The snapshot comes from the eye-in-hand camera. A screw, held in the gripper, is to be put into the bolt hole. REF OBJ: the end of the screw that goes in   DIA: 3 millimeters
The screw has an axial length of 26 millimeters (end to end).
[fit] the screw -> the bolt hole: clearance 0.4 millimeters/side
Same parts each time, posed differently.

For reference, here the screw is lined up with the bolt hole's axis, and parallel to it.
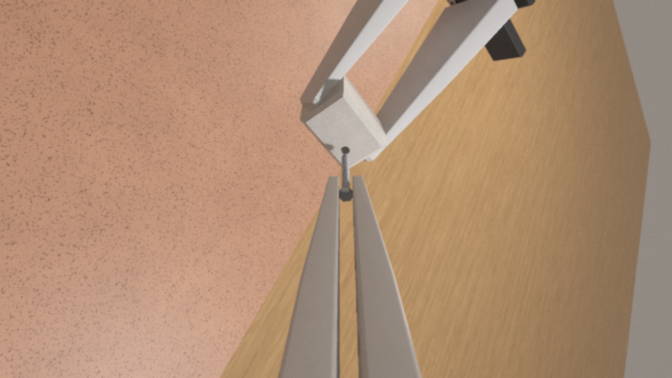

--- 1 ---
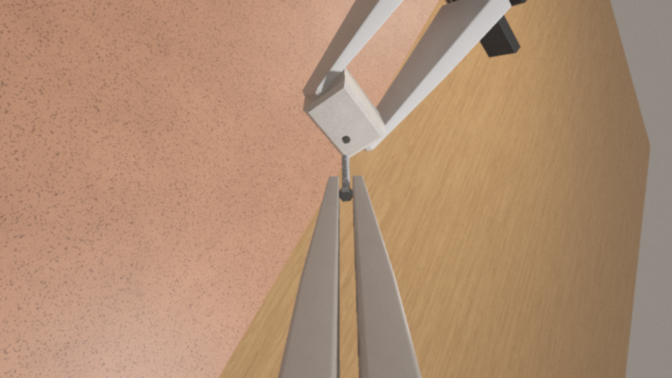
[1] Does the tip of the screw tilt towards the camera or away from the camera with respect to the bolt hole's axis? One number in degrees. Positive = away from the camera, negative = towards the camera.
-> 0

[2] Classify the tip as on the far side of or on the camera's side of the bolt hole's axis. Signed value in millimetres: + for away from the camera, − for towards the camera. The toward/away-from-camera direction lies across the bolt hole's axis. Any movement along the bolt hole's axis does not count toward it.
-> +0.1
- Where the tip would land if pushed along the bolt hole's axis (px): (345, 139)
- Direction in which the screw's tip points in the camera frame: [0.01, -0.59, 0.81]
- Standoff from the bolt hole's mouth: 14.2 mm

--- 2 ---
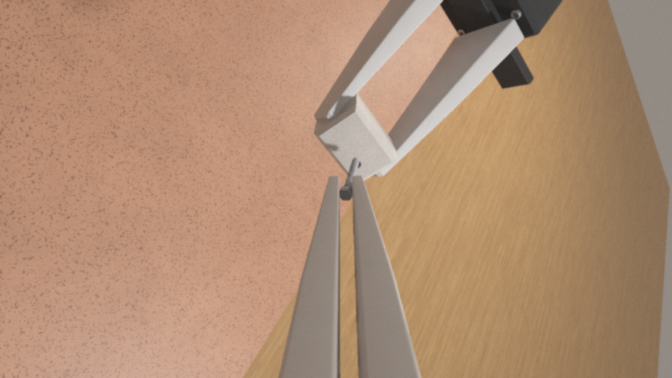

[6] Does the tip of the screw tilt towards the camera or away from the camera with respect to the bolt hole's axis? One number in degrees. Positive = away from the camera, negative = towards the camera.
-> -1

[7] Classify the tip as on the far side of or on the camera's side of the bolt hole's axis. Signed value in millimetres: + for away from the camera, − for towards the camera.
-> -5.5
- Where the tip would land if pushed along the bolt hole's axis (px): (355, 152)
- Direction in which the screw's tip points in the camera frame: [0.18, -0.53, 0.83]
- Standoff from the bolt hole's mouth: 7.0 mm

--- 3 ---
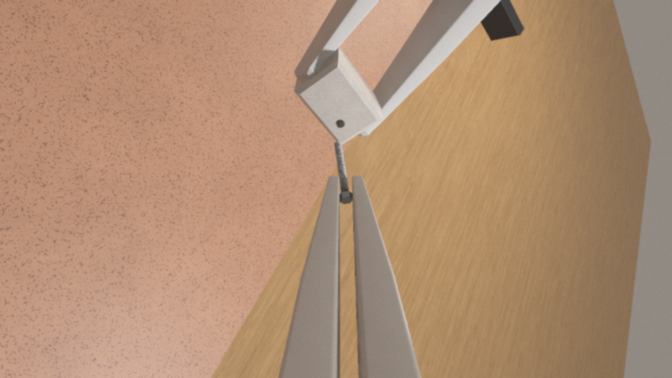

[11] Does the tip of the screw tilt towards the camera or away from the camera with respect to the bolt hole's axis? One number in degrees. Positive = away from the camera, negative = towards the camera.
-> -21

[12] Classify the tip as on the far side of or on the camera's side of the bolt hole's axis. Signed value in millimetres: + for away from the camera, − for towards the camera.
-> +2.4
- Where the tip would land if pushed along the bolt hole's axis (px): (337, 129)
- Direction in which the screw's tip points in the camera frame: [-0.12, -0.84, 0.52]
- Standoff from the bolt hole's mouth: 11.5 mm

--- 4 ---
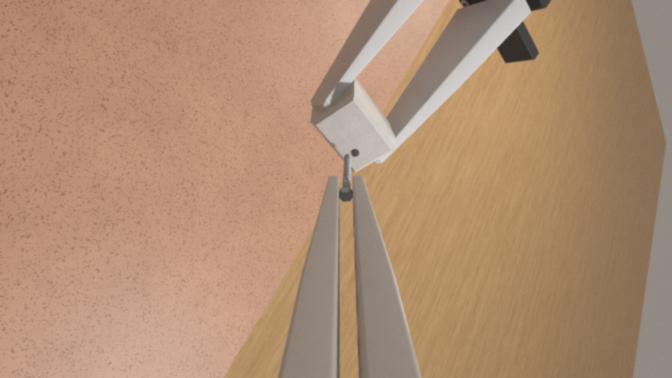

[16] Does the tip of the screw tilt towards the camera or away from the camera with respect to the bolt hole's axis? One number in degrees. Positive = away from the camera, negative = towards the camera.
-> 0

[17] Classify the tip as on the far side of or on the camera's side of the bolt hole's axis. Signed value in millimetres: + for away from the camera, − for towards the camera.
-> -1.7
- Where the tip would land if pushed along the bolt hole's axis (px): (348, 149)
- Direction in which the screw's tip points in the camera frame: [0.05, -0.61, 0.79]
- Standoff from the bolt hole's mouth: 5.4 mm

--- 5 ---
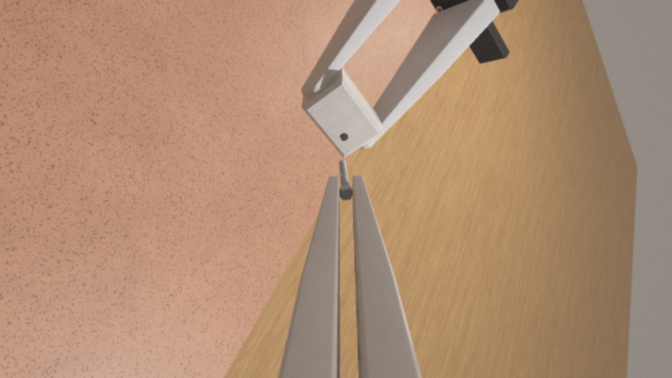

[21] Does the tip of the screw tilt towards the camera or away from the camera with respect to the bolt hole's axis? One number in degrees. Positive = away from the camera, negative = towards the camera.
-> +4

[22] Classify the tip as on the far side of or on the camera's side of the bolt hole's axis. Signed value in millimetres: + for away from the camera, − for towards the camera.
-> +3.1
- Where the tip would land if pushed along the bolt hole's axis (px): (341, 143)
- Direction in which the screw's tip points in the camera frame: [-0.03, -0.48, 0.88]
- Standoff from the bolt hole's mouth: 17.7 mm

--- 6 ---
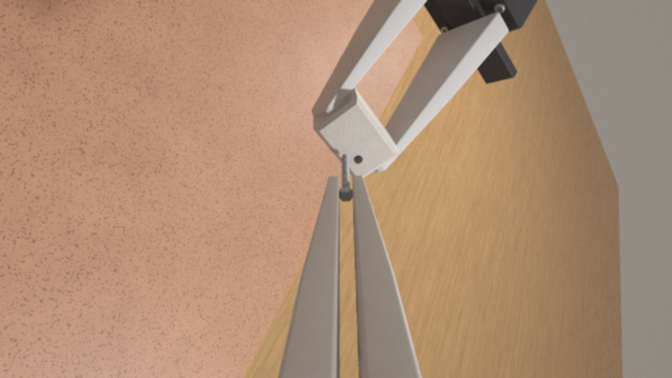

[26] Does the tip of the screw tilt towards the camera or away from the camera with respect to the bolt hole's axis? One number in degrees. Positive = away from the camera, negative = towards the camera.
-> -7

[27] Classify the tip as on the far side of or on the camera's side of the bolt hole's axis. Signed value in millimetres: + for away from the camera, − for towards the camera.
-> -3.8
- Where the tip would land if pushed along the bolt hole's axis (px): (344, 153)
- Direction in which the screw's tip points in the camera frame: [0.01, -0.60, 0.80]
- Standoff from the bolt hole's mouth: 3.0 mm
